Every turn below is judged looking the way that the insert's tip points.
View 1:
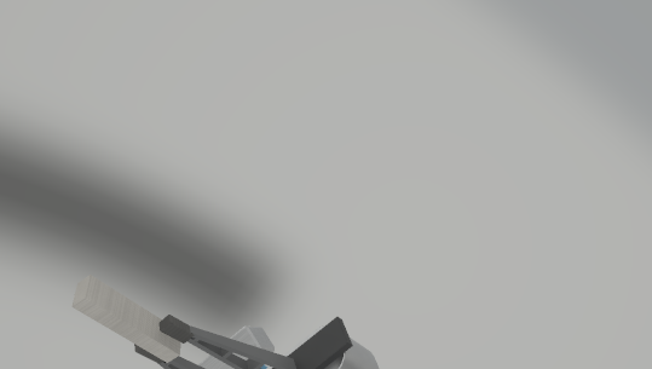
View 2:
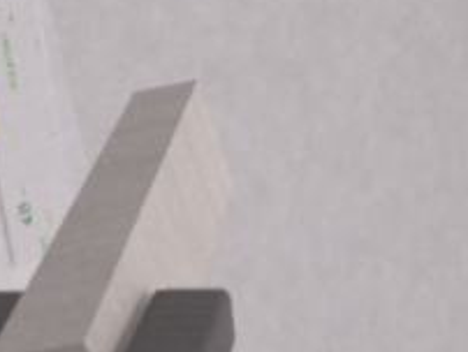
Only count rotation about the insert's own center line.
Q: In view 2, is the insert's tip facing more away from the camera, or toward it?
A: away

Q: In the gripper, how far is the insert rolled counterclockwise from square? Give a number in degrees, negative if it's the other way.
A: +11
